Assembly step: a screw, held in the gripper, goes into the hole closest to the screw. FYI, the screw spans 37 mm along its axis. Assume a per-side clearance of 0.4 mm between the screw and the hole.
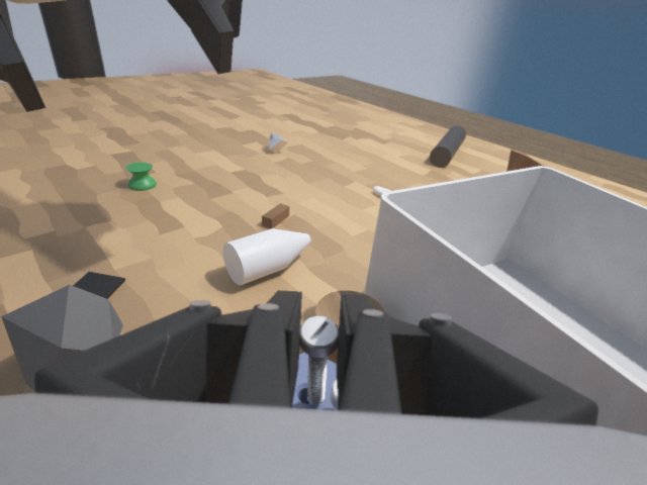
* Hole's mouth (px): [307, 393]
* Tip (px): [315, 397]
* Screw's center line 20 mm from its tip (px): [317, 364]
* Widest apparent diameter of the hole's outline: 19 px
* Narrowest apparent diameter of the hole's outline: 16 px
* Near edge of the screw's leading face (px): [314, 405]
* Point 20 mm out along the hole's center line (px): [311, 354]
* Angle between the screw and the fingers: 57°
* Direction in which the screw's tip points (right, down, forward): [-0.04, 0.75, 0.65]
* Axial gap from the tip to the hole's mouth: 2 mm
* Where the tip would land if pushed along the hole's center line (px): [315, 401]
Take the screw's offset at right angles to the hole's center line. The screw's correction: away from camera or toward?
Away from the camera.
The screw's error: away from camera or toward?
Toward the camera.
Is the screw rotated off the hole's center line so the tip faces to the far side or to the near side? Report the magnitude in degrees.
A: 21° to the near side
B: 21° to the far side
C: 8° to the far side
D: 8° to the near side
C
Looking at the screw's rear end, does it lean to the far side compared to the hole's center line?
No
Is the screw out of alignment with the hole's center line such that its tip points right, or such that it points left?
Right
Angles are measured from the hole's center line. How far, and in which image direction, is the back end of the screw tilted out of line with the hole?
2° to the left
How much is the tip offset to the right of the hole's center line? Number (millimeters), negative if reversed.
3
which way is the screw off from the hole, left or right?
right
